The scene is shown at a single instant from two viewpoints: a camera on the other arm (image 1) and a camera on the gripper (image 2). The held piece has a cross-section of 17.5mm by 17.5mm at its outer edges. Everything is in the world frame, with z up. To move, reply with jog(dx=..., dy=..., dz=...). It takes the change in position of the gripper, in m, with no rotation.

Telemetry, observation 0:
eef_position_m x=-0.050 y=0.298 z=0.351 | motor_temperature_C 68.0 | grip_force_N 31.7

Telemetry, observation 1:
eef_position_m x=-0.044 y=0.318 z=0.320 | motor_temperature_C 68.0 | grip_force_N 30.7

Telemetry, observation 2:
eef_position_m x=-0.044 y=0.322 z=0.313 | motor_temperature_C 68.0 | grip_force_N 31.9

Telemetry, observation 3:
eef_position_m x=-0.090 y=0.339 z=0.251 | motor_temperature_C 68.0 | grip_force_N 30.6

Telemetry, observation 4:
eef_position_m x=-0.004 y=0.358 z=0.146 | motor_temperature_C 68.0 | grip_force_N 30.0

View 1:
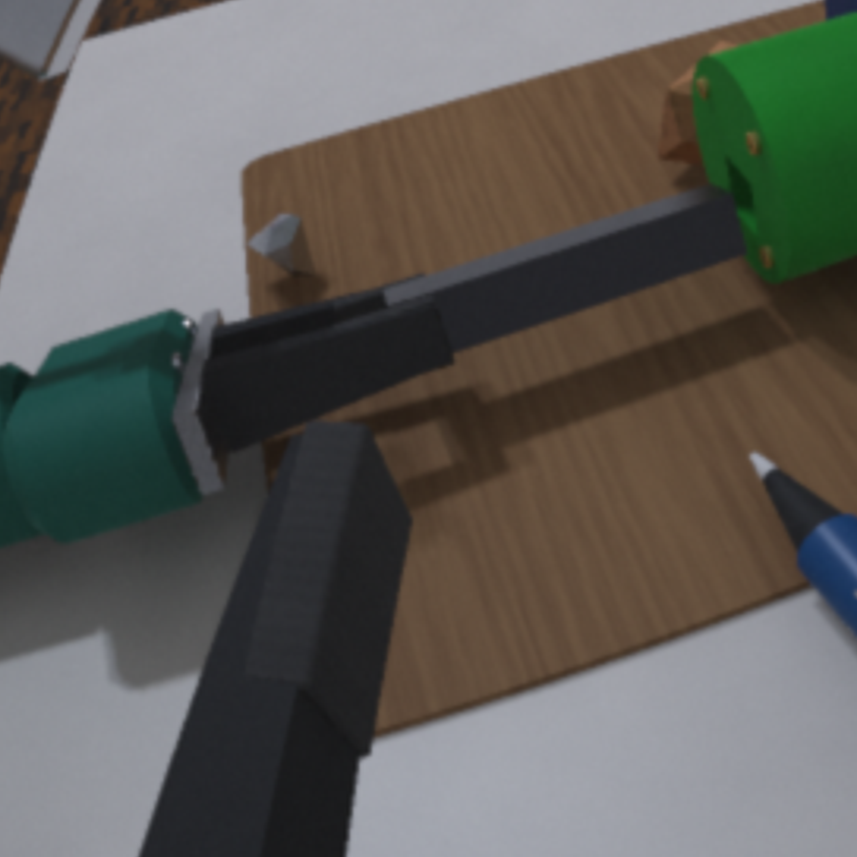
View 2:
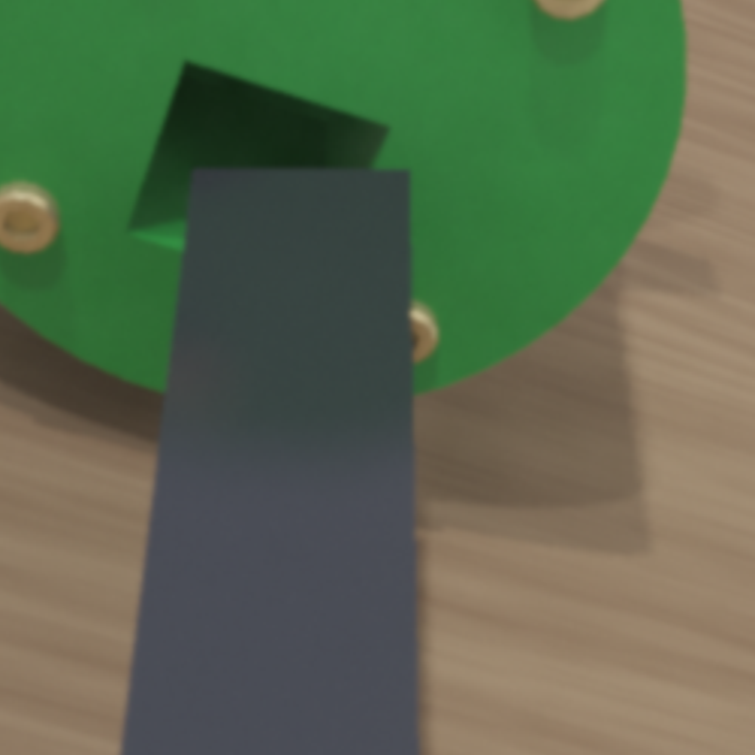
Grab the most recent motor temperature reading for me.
68.0 C
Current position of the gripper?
x=-0.004 y=0.358 z=0.146
